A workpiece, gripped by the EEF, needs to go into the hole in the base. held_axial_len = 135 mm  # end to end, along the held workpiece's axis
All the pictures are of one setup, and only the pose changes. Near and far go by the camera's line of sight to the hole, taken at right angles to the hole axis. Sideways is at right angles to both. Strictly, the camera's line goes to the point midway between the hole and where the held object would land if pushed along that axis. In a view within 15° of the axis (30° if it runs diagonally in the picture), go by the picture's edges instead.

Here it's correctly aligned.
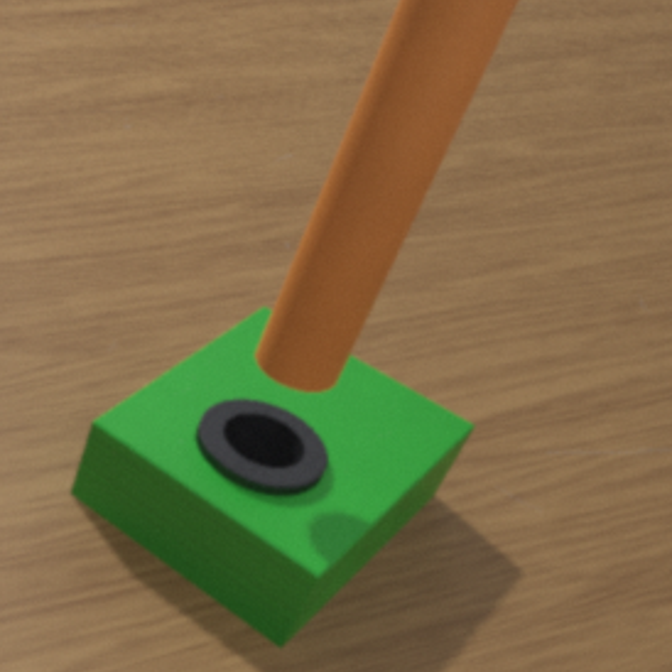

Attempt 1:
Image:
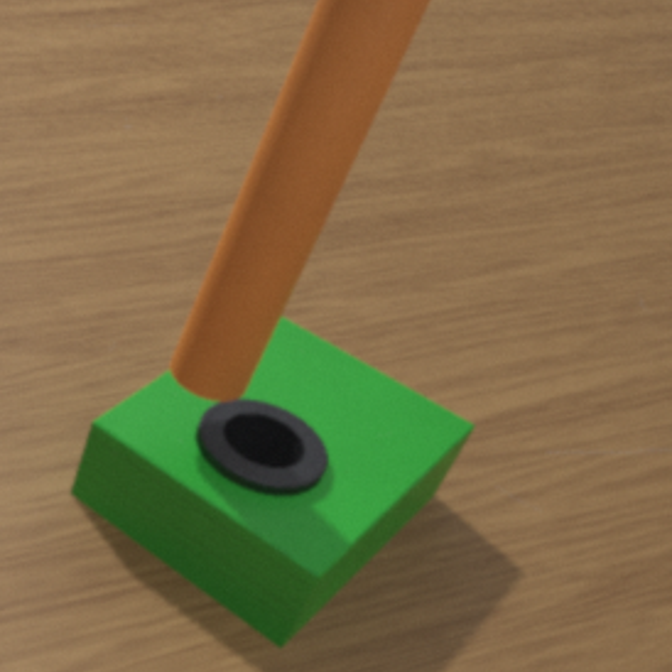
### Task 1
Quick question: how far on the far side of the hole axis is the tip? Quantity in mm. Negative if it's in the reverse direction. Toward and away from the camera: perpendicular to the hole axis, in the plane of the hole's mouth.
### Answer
1
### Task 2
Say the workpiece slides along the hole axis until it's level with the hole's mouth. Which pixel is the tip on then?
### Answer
(194, 411)
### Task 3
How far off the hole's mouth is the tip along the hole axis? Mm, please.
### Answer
11 mm

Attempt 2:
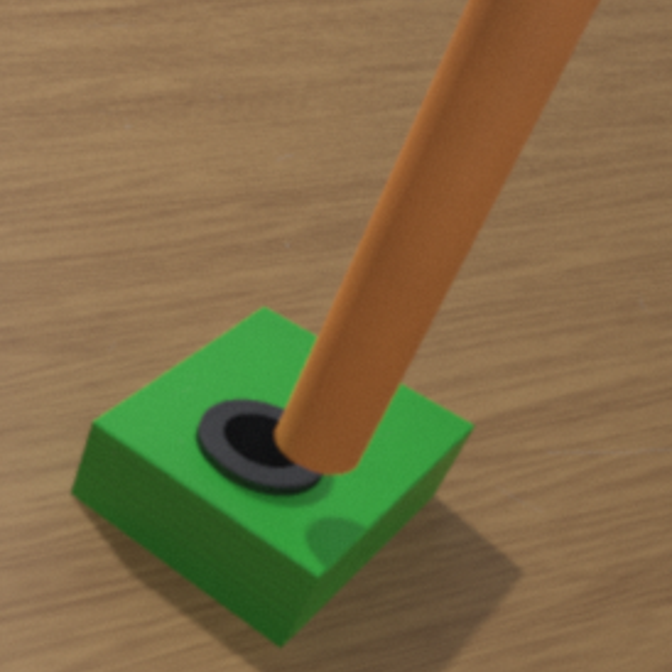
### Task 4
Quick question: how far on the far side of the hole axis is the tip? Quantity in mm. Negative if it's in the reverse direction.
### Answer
-9
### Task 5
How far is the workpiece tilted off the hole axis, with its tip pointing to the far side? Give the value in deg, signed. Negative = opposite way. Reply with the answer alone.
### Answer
0
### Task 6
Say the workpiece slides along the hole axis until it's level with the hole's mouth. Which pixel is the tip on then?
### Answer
(299, 482)
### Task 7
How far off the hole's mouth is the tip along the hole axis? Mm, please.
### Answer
11 mm

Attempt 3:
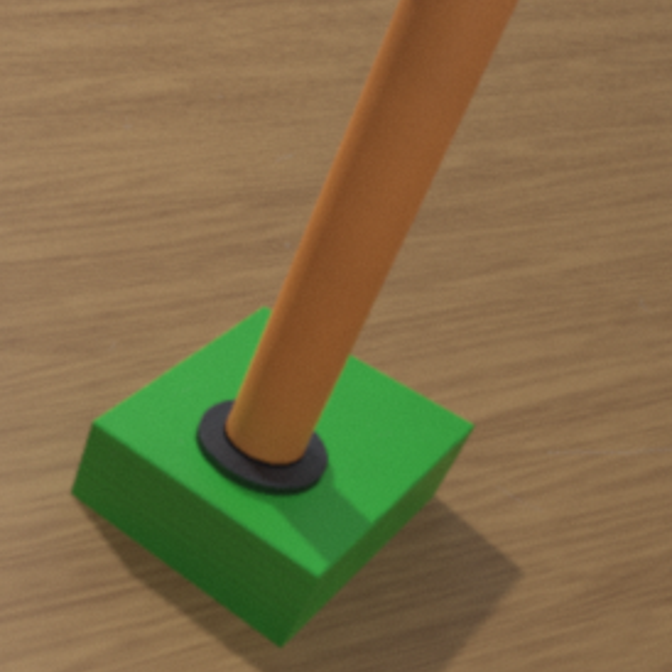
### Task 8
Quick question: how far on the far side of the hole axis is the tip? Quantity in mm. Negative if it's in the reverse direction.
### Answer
0
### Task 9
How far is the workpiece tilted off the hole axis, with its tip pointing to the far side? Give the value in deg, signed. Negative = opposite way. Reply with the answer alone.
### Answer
0
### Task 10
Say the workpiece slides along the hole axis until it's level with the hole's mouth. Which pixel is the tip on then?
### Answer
(263, 440)
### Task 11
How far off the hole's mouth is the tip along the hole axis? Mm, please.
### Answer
1 mm

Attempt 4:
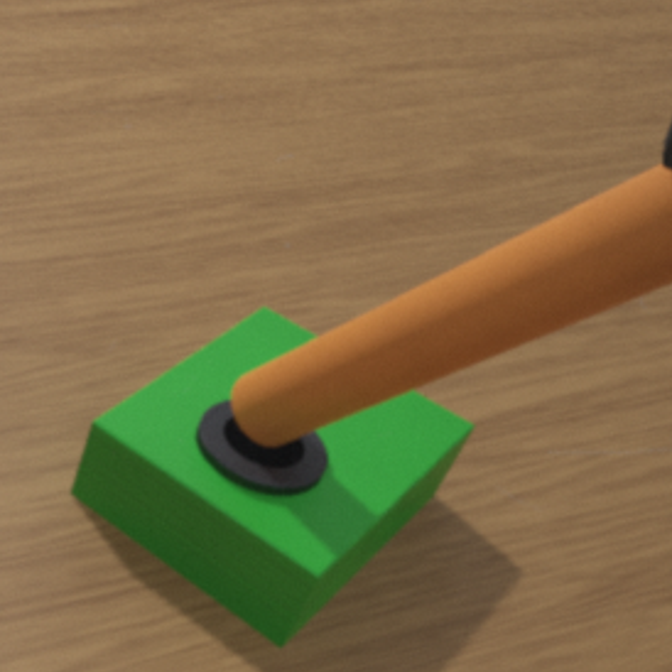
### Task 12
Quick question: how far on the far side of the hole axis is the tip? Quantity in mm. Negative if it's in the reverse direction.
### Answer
4
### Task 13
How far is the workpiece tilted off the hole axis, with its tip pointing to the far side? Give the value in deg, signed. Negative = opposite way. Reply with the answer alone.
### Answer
16
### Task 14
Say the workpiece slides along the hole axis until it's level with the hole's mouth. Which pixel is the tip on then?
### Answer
(256, 425)
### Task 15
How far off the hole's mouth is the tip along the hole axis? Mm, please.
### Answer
5 mm

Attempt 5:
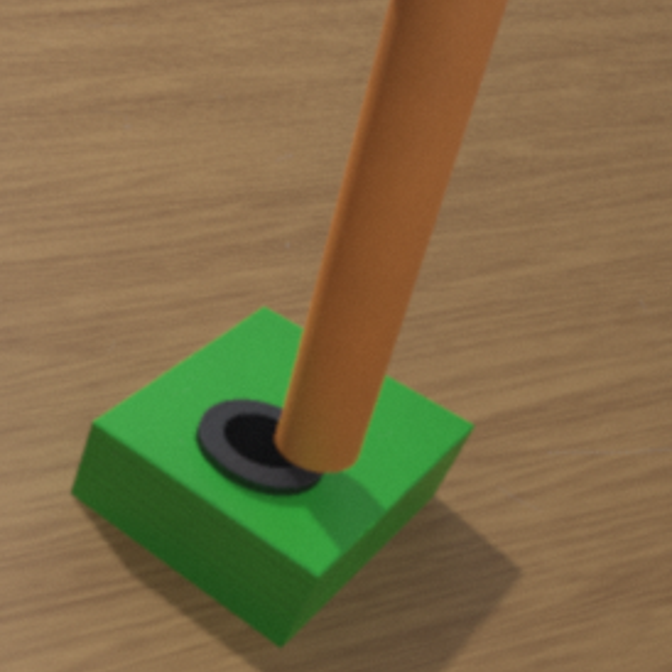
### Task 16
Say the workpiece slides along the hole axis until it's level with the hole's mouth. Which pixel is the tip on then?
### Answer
(311, 457)
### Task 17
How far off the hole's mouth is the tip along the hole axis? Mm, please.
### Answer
4 mm

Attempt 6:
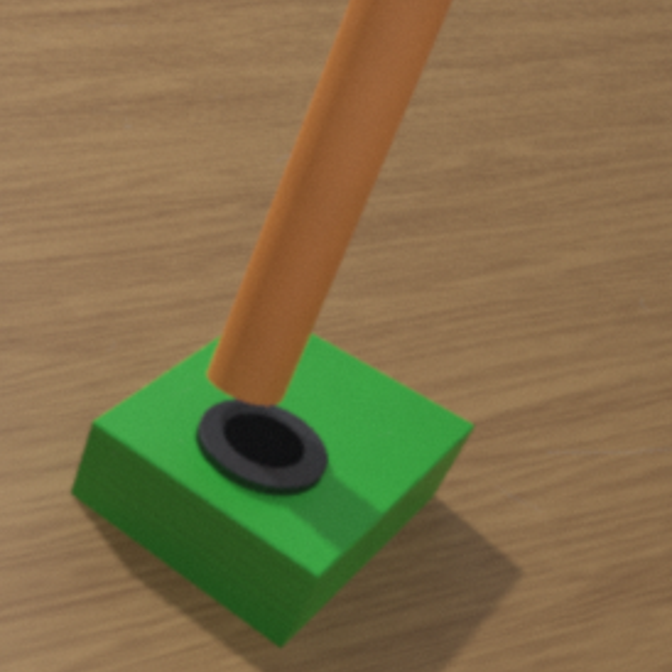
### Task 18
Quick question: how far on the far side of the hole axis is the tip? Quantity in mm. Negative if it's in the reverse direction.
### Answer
7
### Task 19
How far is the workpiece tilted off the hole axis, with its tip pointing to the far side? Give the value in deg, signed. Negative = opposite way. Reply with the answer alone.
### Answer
-12
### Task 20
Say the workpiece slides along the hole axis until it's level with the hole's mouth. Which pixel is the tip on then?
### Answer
(235, 409)
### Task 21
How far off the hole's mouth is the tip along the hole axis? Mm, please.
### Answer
8 mm

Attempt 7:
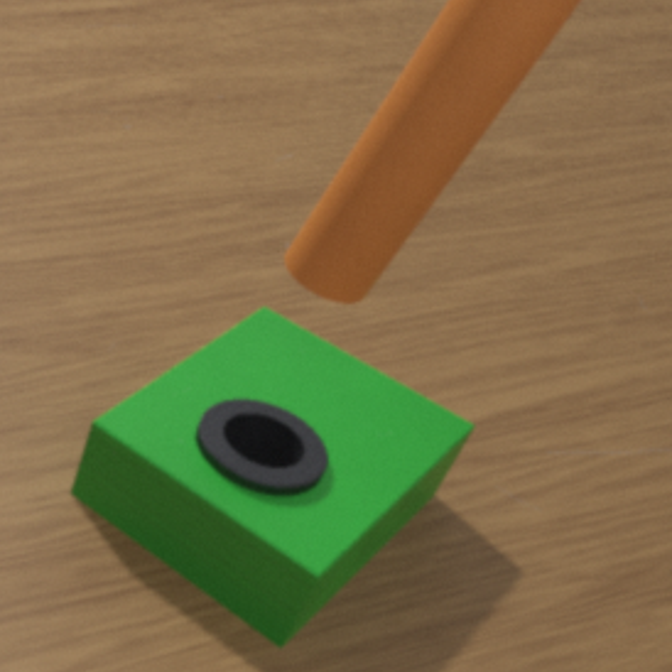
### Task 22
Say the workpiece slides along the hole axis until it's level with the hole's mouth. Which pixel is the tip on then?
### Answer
(254, 437)
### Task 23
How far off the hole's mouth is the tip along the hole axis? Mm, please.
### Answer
46 mm
